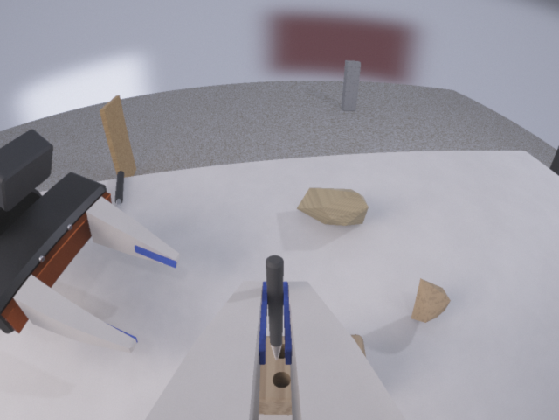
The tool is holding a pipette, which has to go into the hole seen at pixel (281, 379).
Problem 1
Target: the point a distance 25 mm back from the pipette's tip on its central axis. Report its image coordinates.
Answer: (276, 337)
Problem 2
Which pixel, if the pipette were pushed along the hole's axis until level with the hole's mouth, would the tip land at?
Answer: (276, 368)
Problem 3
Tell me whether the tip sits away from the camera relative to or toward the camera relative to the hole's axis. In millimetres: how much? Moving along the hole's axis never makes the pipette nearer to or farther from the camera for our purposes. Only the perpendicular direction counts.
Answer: 6.7 mm away
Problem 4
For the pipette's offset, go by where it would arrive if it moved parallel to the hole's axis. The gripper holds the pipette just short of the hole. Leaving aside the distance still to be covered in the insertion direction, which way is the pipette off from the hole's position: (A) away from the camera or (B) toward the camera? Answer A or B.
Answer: A
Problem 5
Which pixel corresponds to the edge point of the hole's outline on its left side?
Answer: (272, 379)
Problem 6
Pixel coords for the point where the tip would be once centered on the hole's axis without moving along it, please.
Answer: (281, 371)
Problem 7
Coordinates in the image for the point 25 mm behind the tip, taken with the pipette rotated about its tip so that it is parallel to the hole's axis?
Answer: (276, 337)
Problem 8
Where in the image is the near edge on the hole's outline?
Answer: (281, 388)
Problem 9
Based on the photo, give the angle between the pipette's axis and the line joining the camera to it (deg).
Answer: 23.5
